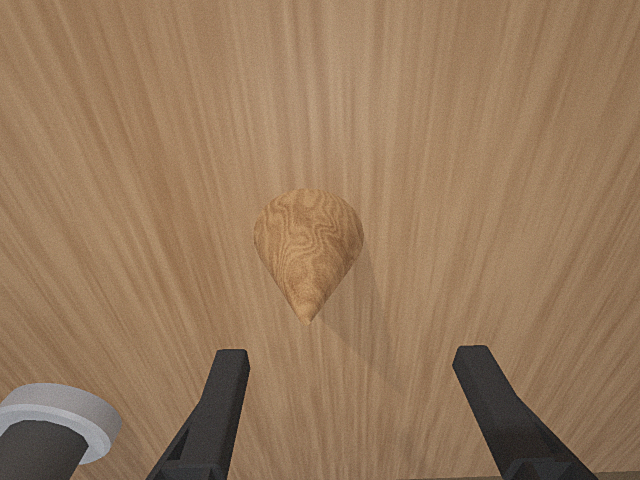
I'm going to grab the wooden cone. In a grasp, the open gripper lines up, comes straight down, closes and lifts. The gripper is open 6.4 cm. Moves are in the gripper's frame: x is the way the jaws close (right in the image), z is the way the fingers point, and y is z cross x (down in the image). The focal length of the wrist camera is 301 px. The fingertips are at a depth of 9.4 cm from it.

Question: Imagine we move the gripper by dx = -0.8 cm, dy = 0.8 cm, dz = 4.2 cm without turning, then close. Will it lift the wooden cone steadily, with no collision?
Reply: Yes
